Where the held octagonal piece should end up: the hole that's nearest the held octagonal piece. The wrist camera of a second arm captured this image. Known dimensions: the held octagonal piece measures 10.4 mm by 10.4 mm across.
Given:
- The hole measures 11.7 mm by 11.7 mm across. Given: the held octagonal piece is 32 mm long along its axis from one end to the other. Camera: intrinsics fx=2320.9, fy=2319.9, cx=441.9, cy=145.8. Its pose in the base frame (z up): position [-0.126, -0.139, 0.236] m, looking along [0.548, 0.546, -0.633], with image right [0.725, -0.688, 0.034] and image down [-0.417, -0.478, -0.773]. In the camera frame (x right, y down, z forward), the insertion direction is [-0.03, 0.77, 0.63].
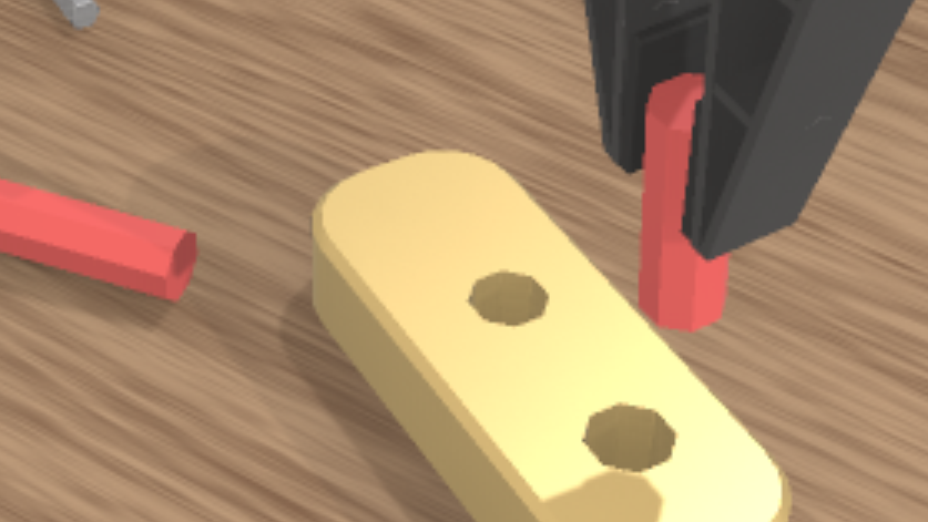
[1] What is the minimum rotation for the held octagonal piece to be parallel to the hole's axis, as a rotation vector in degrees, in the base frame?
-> [1, 3, 0]
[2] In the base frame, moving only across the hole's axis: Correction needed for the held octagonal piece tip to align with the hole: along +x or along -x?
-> -x
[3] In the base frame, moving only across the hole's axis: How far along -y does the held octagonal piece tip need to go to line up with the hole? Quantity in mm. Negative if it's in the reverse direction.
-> -1.9
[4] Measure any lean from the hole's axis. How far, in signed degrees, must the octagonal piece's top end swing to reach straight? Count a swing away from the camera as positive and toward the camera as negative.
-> +2°
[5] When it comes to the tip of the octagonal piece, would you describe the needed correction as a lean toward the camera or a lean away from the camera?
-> Toward
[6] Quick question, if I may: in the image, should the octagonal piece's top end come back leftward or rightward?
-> It should come back 3° rightward.
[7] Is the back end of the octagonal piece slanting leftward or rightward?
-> It slants leftward.
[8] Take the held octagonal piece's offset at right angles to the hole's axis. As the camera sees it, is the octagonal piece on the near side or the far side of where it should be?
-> the far side
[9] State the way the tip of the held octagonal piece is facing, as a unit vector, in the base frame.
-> [0.06, -0.02, -1.00]
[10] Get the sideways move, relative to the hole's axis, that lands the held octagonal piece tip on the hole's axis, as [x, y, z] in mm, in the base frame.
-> [-4.7, 1.9, 0.0]
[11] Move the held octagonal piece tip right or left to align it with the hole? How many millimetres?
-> 4.4 mm left
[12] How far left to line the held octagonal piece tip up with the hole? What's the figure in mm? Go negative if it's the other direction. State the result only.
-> 4.4
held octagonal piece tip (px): (682, 300)
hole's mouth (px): (629, 437)
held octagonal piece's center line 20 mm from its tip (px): (689, 181)
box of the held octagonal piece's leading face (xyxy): [639, 270, 725, 331]
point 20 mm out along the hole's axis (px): (643, 326)
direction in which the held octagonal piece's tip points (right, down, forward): [0.02, 0.76, 0.65]
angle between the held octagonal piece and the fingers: 3°
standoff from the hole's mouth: 22.9 mm
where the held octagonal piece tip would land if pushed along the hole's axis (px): (664, 427)
